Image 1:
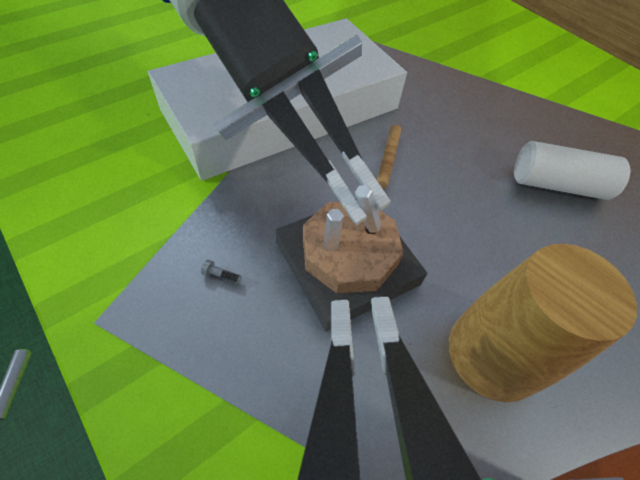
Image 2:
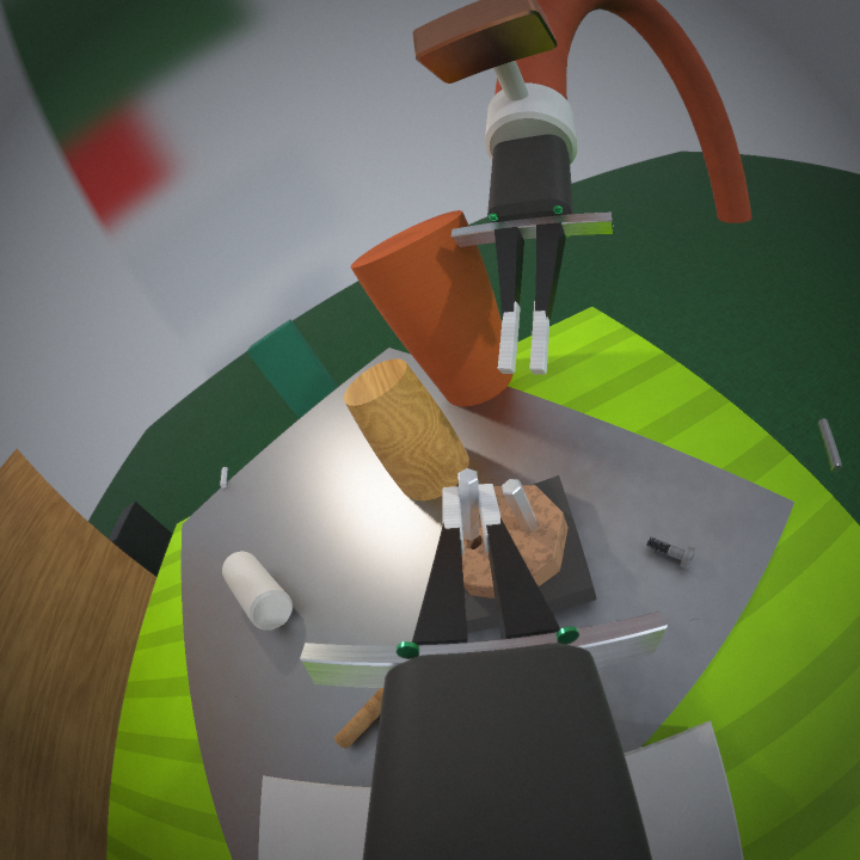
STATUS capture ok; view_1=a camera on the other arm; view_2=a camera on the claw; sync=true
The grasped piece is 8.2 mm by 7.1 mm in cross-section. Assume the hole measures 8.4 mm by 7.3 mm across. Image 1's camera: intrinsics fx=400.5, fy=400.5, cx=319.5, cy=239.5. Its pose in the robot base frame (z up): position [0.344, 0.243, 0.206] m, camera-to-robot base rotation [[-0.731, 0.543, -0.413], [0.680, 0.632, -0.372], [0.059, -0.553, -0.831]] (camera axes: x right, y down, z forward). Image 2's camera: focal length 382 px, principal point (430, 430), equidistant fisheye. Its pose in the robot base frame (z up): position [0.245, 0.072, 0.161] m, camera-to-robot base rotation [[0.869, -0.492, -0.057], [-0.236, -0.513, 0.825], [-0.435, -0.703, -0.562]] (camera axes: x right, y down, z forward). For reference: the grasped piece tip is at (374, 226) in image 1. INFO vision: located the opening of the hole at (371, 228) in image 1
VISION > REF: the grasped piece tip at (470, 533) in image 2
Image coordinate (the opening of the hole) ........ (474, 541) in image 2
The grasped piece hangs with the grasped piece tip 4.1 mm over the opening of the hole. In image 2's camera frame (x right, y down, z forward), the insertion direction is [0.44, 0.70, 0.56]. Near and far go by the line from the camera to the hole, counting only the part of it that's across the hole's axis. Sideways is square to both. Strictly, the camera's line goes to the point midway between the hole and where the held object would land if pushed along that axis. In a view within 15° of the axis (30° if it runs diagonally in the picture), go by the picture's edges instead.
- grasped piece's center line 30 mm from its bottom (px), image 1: (365, 199)
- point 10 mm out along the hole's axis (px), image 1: (374, 218)
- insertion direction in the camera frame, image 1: [-0.06, 0.55, 0.83]
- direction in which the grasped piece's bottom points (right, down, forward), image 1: [0.25, 0.41, 0.88]
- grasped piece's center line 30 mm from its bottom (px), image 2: (468, 488)
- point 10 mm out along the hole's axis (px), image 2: (465, 530)
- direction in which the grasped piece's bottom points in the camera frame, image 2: [0.10, 0.77, 0.63]
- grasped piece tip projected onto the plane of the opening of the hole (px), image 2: (473, 538)
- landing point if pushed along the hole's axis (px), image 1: (372, 231)

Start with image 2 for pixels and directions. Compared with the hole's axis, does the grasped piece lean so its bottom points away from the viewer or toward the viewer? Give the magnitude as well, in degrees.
away, 9.3°

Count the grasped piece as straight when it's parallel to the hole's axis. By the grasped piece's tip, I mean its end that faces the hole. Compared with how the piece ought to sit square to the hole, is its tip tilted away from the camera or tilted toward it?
Away from the camera

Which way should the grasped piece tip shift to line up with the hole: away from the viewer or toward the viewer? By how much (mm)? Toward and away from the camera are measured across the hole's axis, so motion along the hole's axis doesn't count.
toward, 1.6 mm

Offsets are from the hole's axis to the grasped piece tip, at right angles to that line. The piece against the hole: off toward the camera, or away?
away

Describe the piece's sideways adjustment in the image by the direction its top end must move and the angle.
Left, 17.6°

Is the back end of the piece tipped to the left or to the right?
right
